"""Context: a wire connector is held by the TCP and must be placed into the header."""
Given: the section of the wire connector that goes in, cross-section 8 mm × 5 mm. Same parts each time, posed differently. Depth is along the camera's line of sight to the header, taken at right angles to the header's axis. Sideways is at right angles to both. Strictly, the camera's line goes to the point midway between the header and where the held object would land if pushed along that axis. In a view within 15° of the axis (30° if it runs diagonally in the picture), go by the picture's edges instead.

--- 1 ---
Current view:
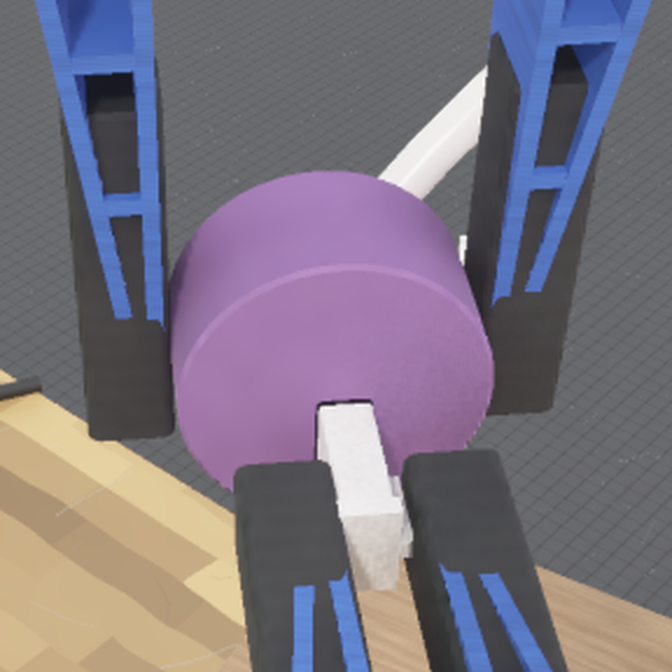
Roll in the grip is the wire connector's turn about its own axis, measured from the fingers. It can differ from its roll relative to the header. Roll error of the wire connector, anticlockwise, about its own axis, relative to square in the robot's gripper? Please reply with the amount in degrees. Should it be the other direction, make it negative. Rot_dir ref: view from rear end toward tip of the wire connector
0
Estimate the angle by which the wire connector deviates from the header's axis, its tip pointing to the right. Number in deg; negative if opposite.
0
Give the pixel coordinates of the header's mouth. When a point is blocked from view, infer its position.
(343, 434)
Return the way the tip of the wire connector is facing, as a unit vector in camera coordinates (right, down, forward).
[-0.06, -0.68, 0.73]

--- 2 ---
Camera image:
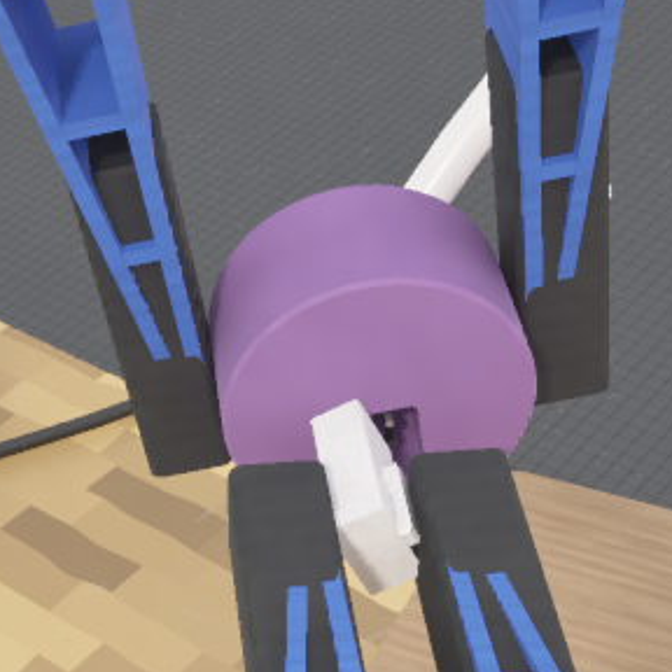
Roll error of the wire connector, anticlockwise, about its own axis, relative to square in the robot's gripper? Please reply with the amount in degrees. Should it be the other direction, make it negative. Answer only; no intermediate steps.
27
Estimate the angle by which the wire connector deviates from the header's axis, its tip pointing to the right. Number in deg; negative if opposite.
0
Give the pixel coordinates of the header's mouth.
(393, 443)
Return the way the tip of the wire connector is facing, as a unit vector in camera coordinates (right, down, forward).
[-0.06, -0.68, 0.73]

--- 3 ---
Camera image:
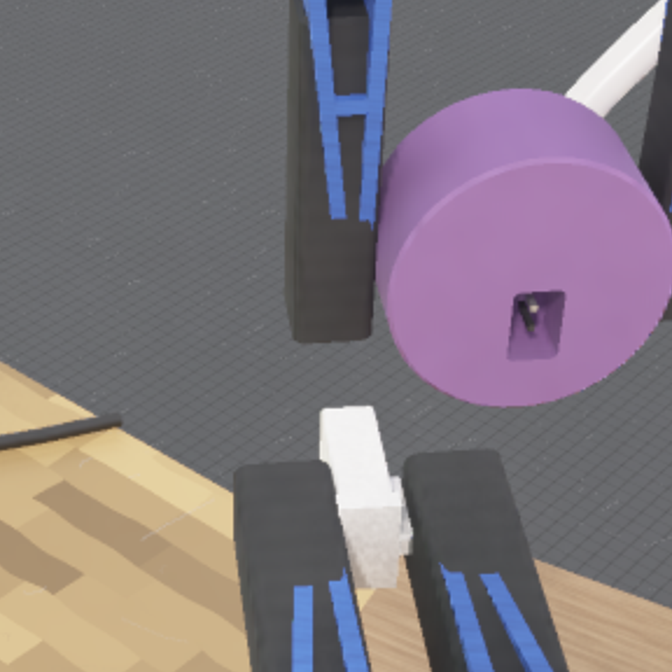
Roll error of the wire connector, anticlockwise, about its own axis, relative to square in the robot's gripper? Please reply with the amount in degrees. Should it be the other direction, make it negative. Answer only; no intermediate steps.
0
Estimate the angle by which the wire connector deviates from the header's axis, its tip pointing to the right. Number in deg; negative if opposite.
1
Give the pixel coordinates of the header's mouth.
(536, 326)
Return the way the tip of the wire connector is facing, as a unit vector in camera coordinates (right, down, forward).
[-0.04, -0.63, 0.77]

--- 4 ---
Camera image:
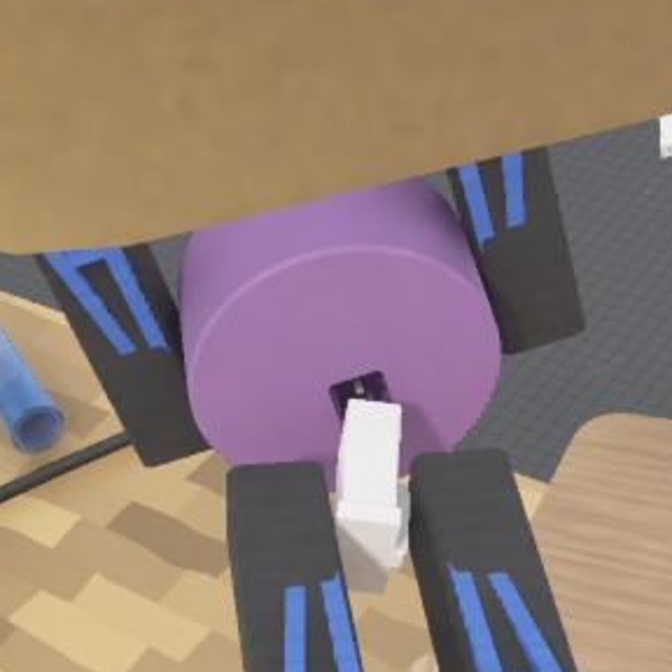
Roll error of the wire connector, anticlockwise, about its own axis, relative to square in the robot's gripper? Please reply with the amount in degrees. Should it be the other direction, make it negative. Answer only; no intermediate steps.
-5
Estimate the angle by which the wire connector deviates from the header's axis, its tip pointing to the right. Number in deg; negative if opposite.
12
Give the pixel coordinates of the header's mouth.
(365, 409)
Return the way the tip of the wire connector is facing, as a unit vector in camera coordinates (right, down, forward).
[0.13, -0.73, 0.67]

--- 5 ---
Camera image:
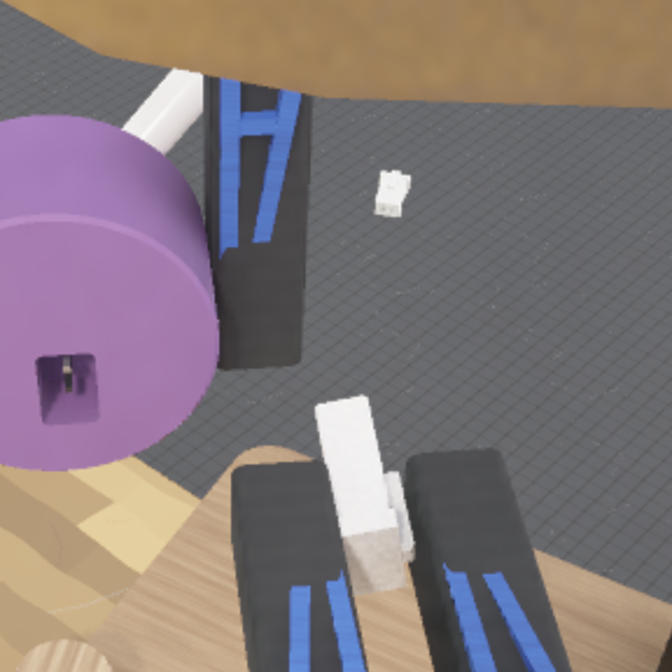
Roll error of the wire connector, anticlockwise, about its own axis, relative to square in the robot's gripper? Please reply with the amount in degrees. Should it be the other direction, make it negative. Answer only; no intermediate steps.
10
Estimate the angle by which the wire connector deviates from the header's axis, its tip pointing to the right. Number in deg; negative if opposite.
0
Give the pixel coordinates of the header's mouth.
(68, 390)
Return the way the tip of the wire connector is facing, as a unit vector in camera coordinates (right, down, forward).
[-0.08, -0.79, 0.61]

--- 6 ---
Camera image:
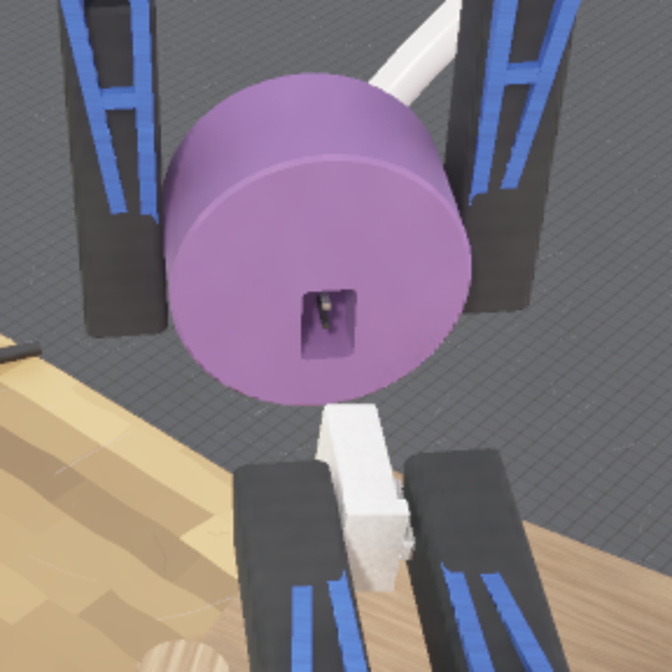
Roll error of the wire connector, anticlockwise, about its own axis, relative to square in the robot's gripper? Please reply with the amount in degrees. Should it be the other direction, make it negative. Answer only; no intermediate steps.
-5
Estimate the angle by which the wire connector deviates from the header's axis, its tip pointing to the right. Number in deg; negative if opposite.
0
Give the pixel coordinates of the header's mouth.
(328, 325)
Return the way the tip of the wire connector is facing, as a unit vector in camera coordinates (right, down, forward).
[-0.06, -0.68, 0.73]

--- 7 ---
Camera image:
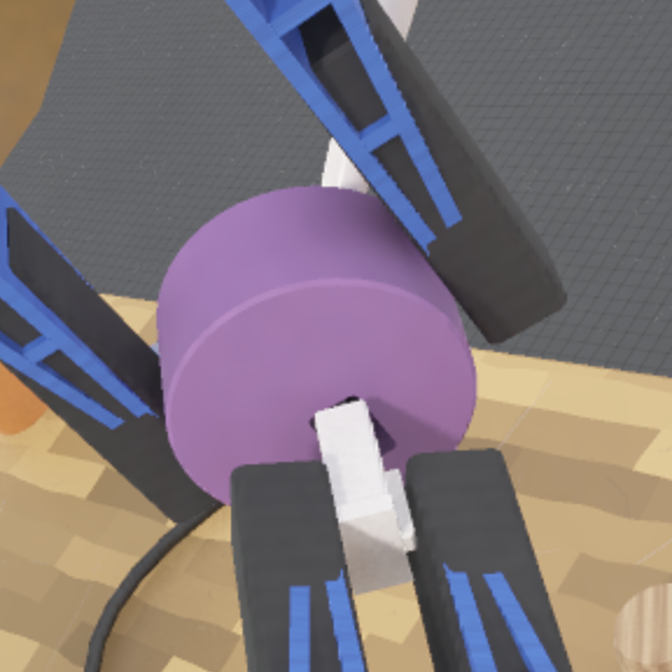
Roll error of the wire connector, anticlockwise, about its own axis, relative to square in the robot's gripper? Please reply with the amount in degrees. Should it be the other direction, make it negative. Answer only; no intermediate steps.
15
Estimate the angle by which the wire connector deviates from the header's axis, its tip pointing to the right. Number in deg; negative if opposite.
0
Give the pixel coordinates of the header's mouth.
(353, 433)
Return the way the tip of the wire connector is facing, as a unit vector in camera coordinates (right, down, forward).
[-0.06, -0.68, 0.73]

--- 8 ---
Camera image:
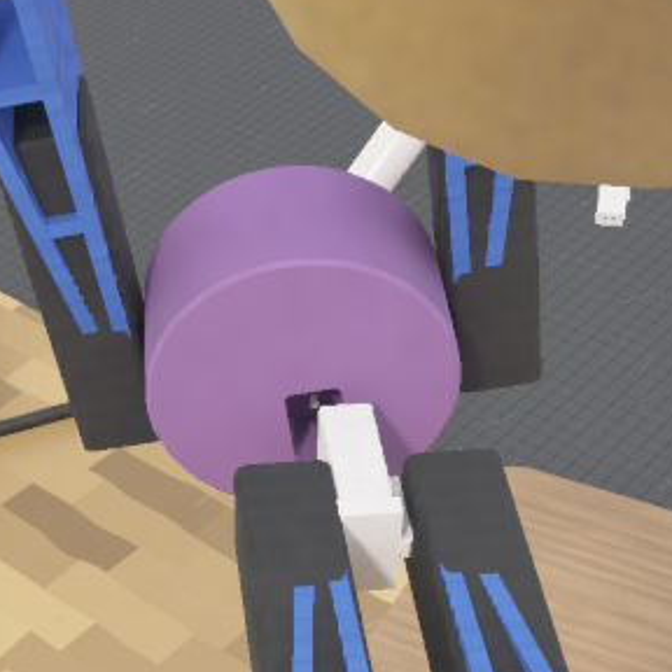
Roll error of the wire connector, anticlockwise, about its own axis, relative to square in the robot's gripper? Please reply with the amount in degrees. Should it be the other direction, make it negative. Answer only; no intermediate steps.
0
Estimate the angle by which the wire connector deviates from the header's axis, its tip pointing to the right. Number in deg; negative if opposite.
-3
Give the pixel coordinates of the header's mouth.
(317, 425)
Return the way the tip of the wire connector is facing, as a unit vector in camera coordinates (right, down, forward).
[-0.06, -0.68, 0.73]
